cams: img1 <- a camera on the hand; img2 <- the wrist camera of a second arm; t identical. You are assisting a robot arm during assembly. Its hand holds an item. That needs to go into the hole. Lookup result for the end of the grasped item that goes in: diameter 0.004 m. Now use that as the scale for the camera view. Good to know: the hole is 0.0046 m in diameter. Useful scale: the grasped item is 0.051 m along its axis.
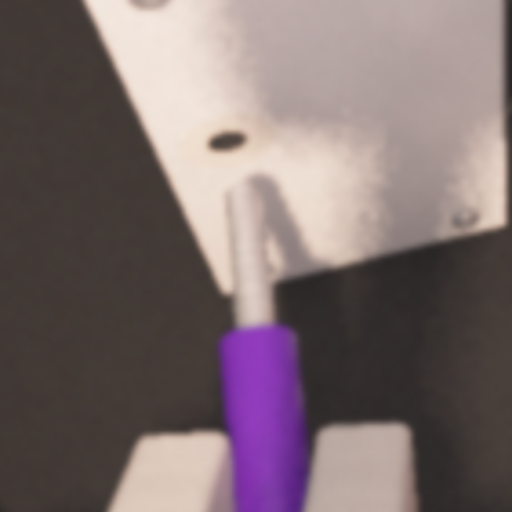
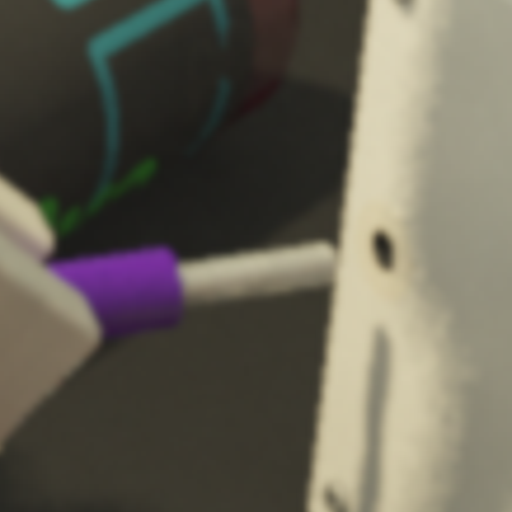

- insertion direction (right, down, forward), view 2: [0.88, -0.21, 0.42]

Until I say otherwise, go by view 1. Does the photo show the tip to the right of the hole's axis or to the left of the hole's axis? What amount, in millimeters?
0.6 mm right
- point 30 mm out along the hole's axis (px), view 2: (122, 306)
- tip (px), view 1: (242, 189)
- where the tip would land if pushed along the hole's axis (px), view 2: (386, 251)
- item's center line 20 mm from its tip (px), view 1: (259, 359)
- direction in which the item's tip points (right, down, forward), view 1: [-0.18, -0.87, 0.46]
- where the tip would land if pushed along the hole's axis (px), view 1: (231, 139)
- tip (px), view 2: (332, 263)
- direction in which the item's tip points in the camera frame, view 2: [0.92, -0.16, 0.36]
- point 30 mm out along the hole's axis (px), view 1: (278, 389)
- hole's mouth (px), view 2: (383, 250)

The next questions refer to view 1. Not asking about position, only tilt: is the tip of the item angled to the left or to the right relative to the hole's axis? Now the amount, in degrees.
5.1 degrees right

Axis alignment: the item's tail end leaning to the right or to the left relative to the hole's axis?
left
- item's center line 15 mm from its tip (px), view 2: (195, 284)
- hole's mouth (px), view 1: (227, 141)

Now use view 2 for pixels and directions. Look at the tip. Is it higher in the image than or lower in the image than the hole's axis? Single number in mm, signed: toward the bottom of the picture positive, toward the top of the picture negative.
0.2
